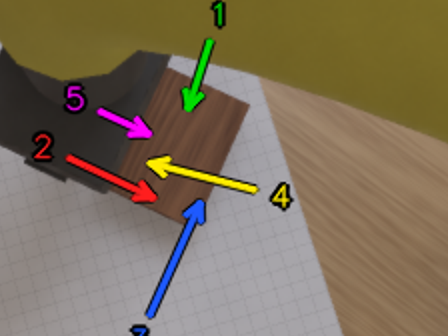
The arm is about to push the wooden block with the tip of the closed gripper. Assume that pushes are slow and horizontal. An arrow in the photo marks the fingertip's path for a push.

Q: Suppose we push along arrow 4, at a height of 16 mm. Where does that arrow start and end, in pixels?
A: From (254, 189) to (150, 163)

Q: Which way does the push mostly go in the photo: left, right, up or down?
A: left

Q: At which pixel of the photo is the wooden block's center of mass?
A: (175, 147)

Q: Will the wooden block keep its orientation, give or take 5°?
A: No
